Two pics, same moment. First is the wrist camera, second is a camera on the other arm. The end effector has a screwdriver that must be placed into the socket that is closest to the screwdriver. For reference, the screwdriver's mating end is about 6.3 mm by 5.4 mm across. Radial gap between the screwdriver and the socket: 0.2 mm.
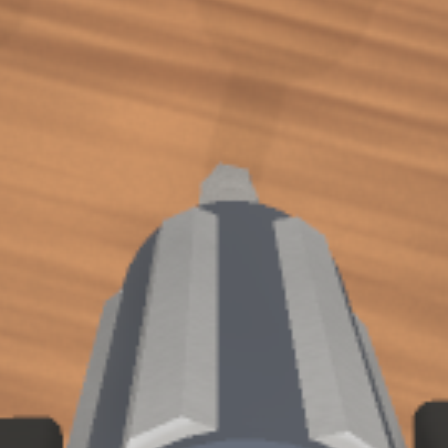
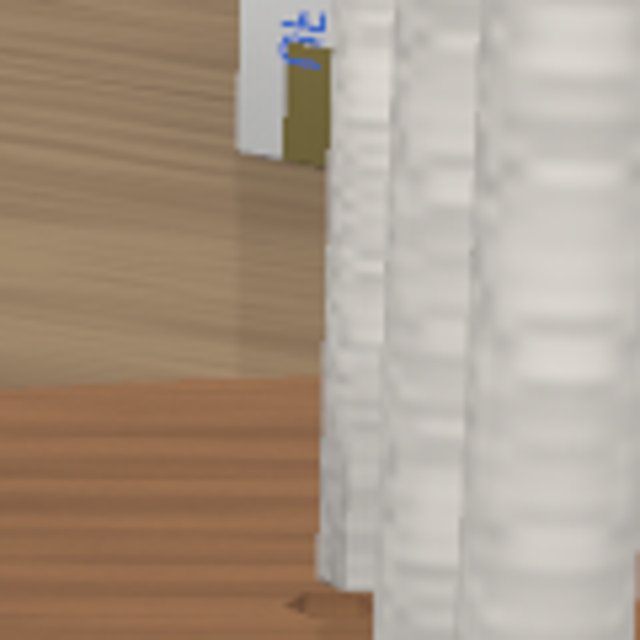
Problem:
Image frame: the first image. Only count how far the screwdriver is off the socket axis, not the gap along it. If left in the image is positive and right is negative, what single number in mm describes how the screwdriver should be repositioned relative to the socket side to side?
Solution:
-0.6 mm

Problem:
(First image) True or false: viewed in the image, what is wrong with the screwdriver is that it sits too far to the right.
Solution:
False

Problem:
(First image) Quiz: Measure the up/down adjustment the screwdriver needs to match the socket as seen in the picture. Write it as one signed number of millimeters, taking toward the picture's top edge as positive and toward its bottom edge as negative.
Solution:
-4.3 mm

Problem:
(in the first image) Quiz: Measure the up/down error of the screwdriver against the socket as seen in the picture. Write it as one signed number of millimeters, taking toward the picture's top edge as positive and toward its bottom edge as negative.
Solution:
+4.3 mm

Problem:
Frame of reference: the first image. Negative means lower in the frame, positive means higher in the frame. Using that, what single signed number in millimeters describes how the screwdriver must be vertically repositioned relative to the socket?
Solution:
-4.3 mm
